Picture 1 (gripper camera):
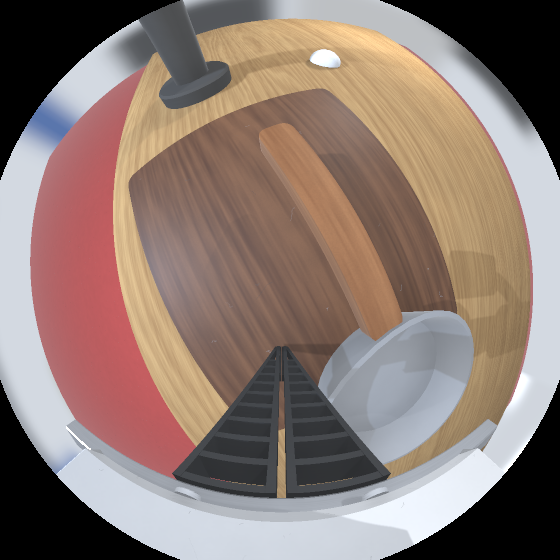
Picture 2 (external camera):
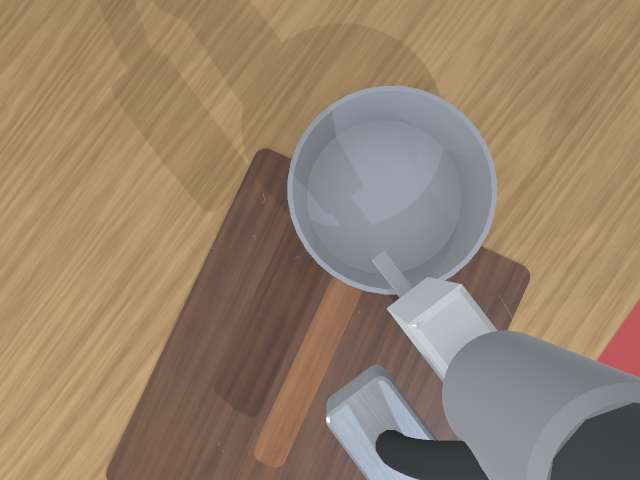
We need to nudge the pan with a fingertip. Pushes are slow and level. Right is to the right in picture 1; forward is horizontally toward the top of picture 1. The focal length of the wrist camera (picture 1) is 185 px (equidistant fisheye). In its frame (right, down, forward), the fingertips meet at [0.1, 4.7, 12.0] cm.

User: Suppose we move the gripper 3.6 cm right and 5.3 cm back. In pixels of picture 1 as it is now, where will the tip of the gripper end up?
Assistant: [326, 405]

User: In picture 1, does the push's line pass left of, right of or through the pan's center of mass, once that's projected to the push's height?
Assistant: Left of it

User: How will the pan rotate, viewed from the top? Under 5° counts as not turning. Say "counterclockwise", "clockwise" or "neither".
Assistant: counterclockwise
